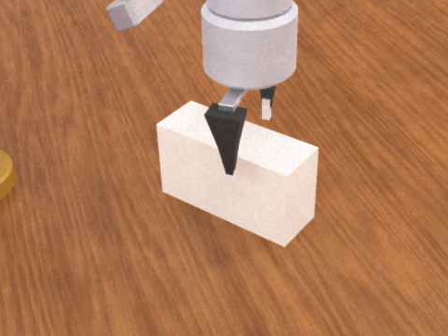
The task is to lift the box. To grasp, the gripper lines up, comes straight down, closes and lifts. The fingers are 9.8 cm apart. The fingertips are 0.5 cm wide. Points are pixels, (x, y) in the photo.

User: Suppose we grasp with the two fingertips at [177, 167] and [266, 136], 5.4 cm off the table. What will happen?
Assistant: It's held firmly, and lifts cleanly.
